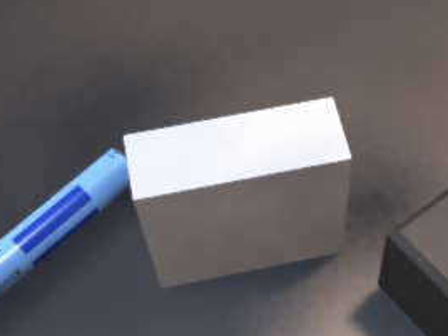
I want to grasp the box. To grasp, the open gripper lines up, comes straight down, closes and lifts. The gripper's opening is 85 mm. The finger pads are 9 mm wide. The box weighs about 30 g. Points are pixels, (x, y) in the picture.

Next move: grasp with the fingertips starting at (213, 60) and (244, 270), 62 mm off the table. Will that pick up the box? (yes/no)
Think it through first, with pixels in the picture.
Way in: clear.
The fingers overlap it by 4 mm from their tips.
Width at the pads: 25 mm
Once gripped, the pads press on it head-on.
Weight: about 30 g
Center of mass: (242, 198), 3 mm horizontally from the middle of where it's gripped
The pads can hold that.
Answer: yes
